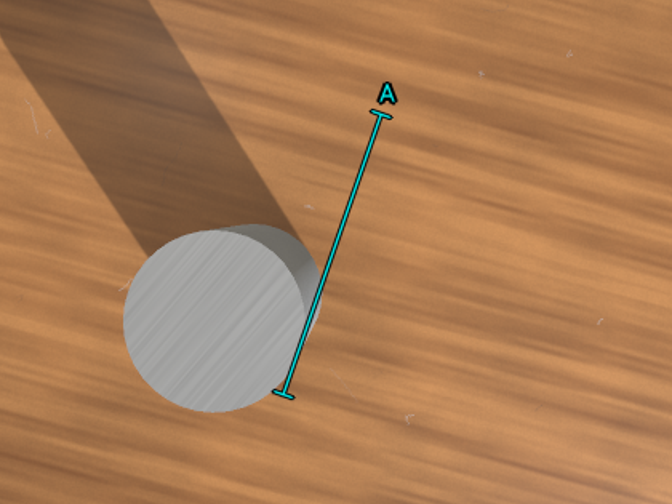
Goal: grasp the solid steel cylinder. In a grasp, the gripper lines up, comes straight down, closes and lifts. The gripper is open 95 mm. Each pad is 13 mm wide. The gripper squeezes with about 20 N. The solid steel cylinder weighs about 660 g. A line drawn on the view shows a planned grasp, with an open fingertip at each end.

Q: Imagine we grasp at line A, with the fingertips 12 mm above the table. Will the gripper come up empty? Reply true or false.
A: true
